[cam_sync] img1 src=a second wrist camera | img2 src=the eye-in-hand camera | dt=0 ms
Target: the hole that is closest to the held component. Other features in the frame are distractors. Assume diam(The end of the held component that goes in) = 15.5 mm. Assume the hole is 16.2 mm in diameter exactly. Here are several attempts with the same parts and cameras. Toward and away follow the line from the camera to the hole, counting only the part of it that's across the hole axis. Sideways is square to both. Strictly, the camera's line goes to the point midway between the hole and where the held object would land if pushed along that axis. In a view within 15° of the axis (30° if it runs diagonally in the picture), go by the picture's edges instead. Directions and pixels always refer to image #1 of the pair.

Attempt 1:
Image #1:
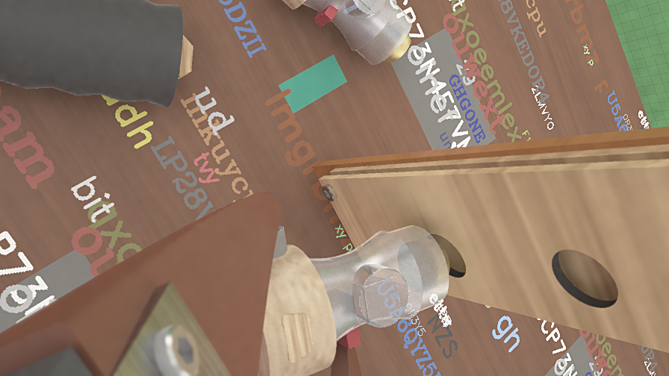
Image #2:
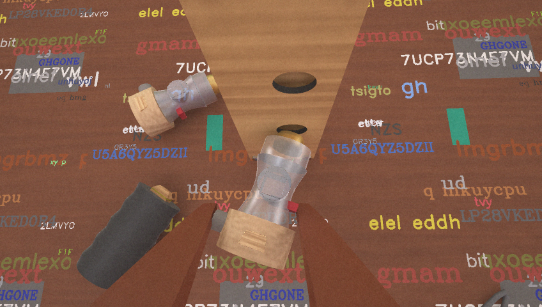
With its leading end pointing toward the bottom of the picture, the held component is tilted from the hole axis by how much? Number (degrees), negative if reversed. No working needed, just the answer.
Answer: 16
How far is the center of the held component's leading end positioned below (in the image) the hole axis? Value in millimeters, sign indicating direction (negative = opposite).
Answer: -1
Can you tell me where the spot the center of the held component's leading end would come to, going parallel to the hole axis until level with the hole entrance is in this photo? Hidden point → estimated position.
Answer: [441, 255]
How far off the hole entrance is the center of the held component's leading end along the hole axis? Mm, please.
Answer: 3 mm

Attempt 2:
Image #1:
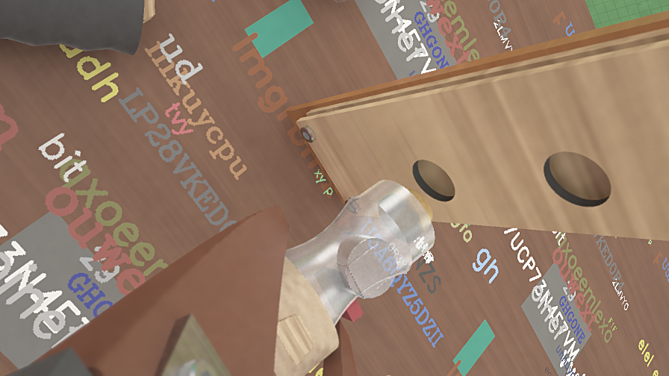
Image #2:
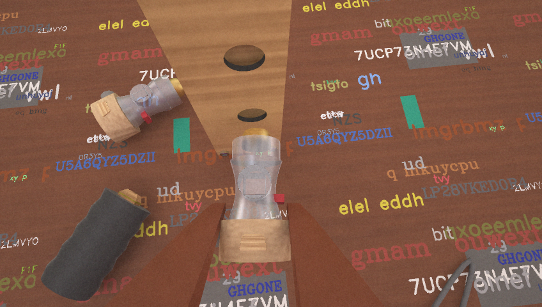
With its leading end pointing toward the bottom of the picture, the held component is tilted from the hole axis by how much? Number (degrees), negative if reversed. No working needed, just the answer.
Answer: 7
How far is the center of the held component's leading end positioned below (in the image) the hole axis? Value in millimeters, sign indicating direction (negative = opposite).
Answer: 2
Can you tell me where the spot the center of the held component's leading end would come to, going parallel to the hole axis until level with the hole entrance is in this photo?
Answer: [437, 184]
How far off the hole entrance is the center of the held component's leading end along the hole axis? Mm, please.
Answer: 10 mm

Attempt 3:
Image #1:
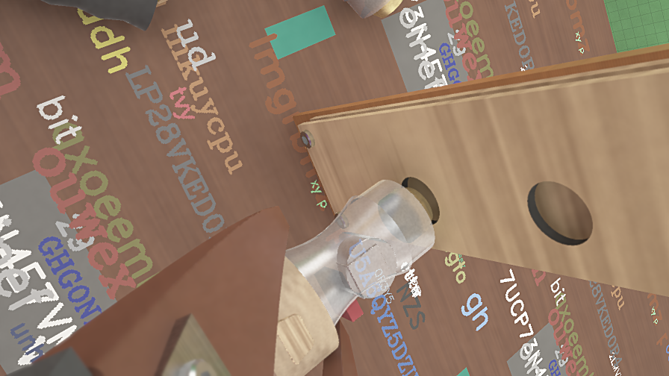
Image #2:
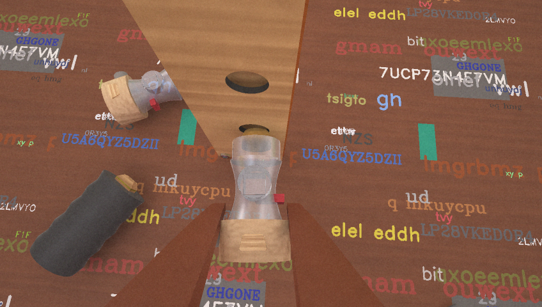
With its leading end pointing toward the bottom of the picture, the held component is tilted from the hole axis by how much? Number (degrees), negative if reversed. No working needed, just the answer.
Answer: -4
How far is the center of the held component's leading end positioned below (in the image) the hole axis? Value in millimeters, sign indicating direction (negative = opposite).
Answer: 1
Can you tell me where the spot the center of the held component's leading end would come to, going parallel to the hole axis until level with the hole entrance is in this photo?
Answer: [418, 204]
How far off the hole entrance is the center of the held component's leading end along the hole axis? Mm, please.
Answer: 1 mm
